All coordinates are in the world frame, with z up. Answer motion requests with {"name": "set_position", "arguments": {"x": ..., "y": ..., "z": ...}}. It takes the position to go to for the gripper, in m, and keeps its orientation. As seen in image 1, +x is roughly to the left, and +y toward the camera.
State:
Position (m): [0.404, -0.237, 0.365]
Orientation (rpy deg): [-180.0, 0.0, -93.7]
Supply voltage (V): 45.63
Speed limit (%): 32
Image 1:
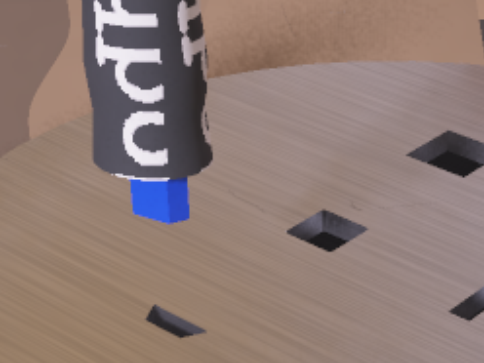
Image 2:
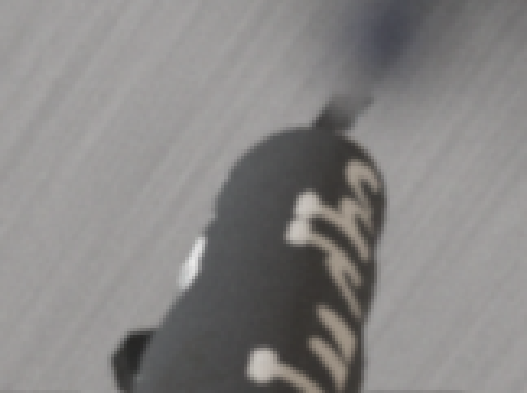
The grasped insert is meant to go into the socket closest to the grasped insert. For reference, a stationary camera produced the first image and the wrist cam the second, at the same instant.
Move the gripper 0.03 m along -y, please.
{"name": "set_position", "arguments": {"x": 0.404, "y": -0.267, "z": 0.365}}
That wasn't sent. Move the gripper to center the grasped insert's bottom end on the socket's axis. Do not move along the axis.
{"name": "set_position", "arguments": {"x": 0.403, "y": -0.236, "z": 0.365}}
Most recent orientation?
[-180.0, 0.0, -93.7]
